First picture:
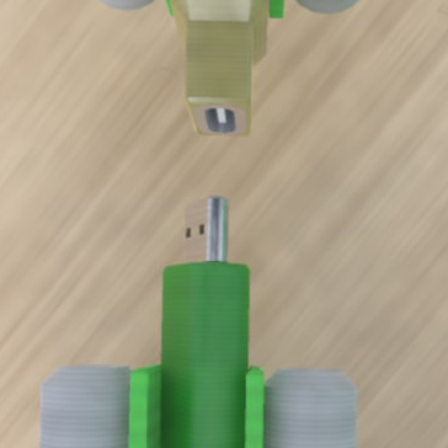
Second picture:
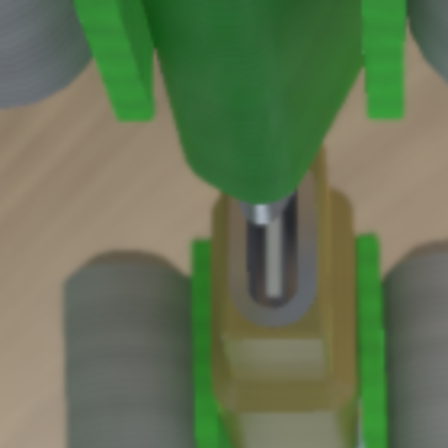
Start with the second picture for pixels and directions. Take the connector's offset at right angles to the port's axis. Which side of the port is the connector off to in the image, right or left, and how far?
Right, 1.5 mm
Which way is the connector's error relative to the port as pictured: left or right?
Right
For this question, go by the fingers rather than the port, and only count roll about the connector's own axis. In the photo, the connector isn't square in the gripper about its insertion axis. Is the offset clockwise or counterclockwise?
Clockwise
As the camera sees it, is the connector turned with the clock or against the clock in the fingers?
with
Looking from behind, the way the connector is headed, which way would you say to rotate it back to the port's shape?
Counterclockwise.
